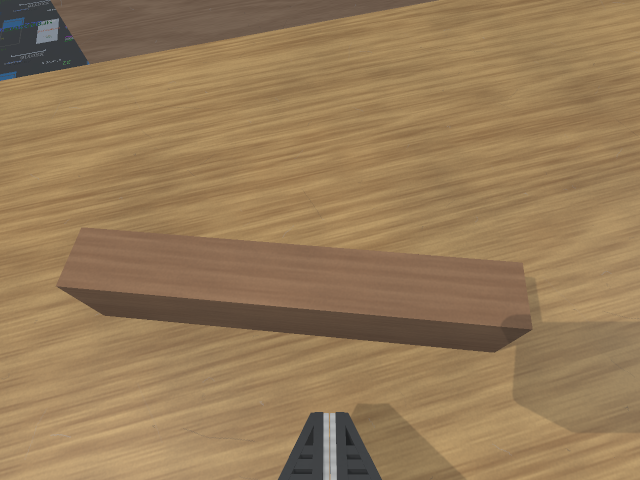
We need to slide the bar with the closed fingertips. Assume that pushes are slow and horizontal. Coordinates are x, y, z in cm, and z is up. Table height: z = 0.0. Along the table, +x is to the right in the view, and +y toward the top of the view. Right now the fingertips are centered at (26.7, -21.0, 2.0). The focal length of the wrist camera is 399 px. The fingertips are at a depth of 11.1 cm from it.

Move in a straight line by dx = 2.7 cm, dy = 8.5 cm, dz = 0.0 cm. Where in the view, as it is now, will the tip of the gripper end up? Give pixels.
(398, 181)

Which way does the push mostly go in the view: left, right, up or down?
up

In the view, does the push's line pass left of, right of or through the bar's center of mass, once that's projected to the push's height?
Right of it

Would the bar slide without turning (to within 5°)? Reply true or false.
false
